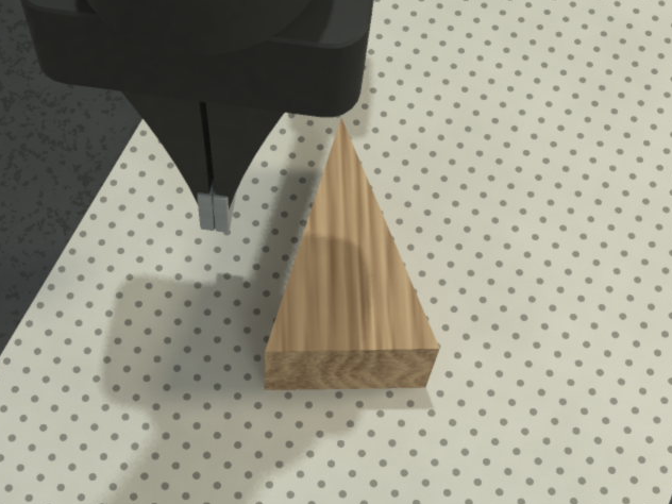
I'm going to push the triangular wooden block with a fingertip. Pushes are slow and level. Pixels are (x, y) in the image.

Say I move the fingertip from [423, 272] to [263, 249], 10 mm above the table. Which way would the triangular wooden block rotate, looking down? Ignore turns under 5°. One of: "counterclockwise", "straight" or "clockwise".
counterclockwise
